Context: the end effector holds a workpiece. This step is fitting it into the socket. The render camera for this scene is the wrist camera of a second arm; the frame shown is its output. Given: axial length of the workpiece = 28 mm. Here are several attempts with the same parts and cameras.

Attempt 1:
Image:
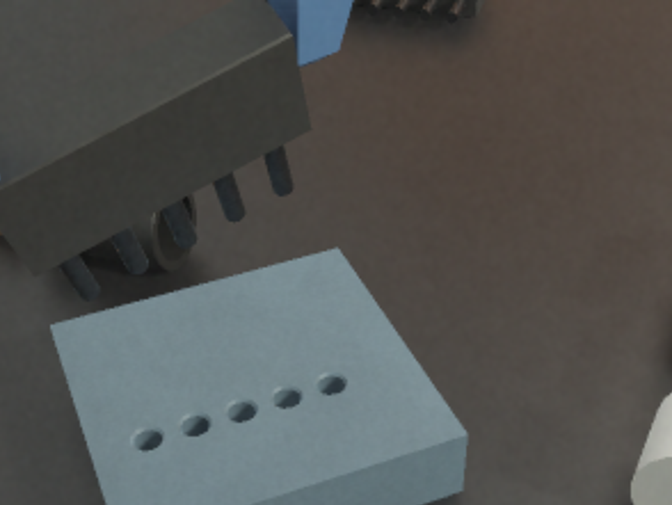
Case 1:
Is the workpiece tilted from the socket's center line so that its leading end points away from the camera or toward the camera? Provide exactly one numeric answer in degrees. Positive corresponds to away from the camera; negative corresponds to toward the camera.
19
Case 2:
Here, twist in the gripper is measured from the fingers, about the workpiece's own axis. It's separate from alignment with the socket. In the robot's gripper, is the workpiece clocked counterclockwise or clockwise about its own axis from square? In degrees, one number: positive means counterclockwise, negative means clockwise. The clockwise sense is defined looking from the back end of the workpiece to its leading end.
-5
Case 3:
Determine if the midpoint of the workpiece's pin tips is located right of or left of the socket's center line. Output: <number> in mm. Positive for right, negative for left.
-3.4
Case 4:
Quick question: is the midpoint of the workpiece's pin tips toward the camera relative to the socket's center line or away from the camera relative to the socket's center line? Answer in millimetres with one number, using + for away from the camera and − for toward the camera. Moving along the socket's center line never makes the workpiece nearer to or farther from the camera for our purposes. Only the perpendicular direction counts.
6.6
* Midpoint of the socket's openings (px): [241, 410]
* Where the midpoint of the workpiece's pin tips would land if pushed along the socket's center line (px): [216, 387]

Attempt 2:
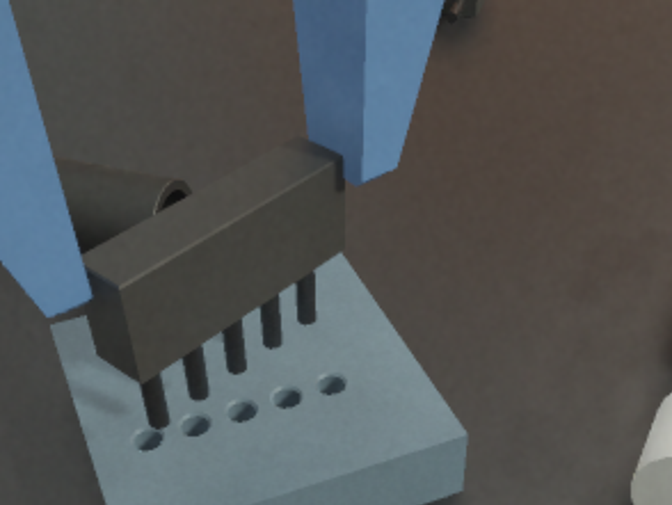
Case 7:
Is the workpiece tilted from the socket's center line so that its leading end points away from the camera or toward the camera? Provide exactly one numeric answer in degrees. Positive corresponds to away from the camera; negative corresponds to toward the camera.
0
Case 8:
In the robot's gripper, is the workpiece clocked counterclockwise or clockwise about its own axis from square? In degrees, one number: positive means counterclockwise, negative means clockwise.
13
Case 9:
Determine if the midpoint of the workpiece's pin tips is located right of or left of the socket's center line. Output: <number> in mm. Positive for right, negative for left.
0.5
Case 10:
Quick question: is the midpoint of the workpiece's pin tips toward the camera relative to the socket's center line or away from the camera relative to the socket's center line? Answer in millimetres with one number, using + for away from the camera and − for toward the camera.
-2.1
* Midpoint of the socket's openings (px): [241, 410]
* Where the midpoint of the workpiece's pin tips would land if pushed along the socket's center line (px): [245, 418]

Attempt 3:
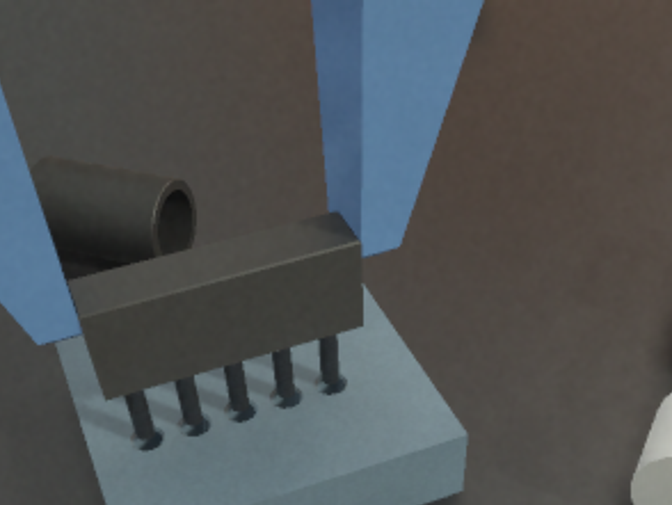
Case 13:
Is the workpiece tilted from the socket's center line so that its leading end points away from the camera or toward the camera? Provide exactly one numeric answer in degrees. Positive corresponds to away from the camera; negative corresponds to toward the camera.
0
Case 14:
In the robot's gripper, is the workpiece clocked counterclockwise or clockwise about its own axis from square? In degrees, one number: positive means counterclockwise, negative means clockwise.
0
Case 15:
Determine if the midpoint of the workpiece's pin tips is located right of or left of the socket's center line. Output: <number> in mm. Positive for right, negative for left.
0.0
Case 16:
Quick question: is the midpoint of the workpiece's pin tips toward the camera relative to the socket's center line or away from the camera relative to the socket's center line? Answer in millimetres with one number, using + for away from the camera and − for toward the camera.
0.0
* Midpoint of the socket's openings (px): [241, 410]
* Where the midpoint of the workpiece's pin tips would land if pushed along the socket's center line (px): [241, 410]

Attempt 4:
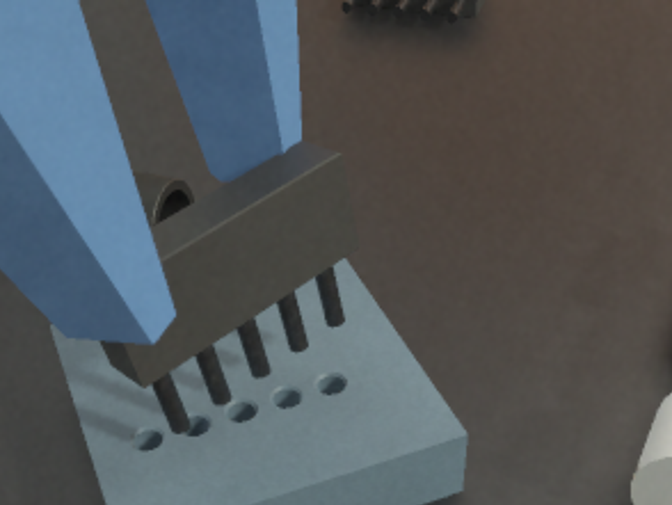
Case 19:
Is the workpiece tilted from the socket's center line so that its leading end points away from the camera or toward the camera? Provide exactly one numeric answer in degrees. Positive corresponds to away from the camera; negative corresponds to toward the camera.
-6
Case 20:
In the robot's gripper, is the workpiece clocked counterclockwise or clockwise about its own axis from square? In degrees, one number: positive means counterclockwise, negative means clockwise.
-27
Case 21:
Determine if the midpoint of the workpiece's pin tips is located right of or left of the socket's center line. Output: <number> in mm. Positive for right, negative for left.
4.2
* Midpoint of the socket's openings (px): [241, 410]
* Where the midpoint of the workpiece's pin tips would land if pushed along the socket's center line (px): [266, 409]

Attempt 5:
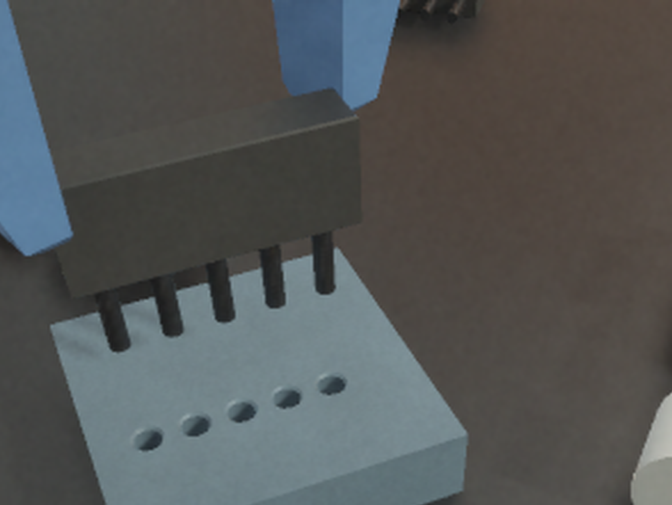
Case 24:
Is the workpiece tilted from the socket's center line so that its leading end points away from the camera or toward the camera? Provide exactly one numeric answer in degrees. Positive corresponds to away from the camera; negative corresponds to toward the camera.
0
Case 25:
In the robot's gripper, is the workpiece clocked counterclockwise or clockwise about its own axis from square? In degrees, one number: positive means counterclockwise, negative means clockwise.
-18
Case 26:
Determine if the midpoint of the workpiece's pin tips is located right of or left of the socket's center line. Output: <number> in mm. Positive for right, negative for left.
0.1
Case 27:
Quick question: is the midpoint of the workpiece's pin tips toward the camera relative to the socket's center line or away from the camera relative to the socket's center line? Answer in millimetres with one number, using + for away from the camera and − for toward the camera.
-0.1
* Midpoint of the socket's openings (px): [241, 410]
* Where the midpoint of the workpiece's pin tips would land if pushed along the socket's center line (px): [241, 410]

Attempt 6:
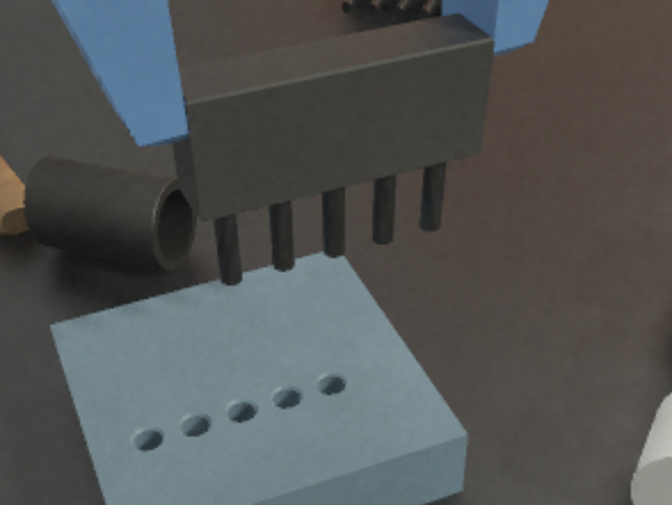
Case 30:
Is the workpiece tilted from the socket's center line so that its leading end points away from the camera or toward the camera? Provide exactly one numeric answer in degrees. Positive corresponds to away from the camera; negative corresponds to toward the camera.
-1
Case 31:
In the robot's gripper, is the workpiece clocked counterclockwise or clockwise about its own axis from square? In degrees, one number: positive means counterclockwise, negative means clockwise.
0
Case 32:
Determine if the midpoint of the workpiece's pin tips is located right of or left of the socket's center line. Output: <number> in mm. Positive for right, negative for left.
17.1
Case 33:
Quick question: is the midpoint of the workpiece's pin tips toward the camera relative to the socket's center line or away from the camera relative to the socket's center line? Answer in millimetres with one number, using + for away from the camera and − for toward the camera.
3.7
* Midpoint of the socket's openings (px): [241, 410]
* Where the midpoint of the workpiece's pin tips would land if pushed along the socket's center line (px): [341, 384]

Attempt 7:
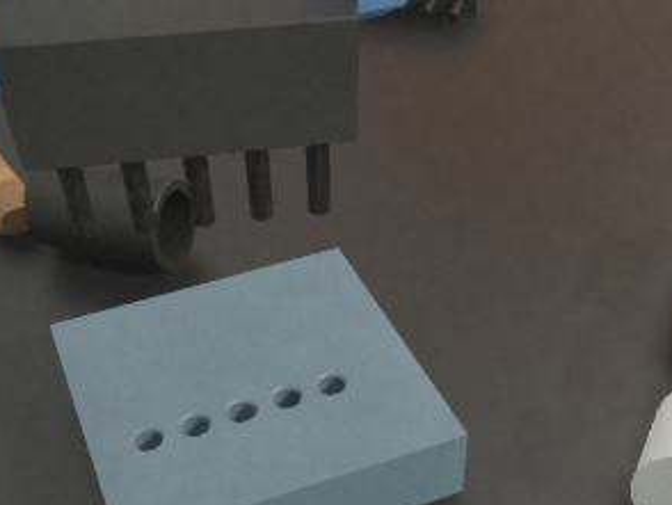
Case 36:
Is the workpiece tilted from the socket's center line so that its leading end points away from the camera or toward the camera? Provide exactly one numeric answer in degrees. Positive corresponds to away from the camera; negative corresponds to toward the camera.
5
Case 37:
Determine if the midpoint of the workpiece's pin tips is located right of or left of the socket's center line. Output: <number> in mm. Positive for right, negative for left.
-0.5
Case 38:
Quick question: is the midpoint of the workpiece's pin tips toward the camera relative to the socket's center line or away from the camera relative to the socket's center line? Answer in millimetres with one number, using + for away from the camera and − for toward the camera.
2.2
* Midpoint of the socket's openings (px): [241, 410]
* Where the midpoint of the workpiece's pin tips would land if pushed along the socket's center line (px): [236, 401]
